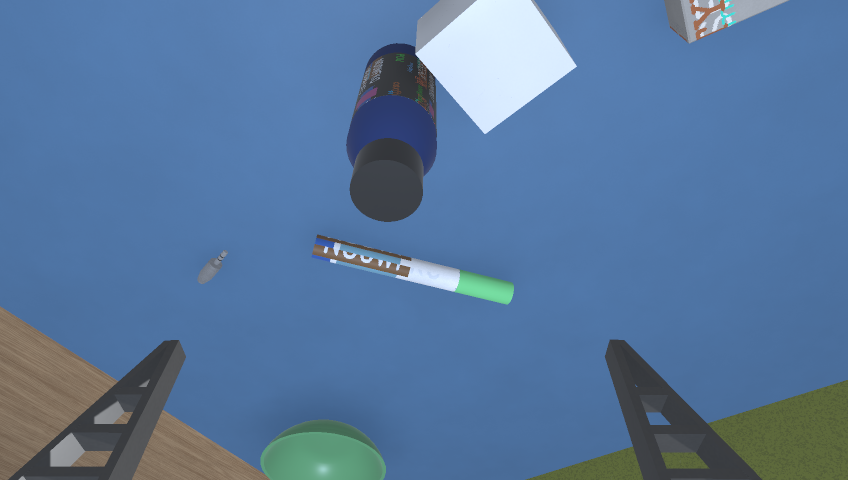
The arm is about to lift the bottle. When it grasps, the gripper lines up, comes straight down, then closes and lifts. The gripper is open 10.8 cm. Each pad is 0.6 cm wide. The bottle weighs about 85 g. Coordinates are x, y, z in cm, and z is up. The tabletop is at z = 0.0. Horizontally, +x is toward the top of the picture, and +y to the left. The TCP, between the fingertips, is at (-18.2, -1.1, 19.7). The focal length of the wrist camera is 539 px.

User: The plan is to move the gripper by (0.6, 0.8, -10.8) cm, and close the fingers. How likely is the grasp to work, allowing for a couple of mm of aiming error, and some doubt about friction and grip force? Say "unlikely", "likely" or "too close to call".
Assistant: too close to call
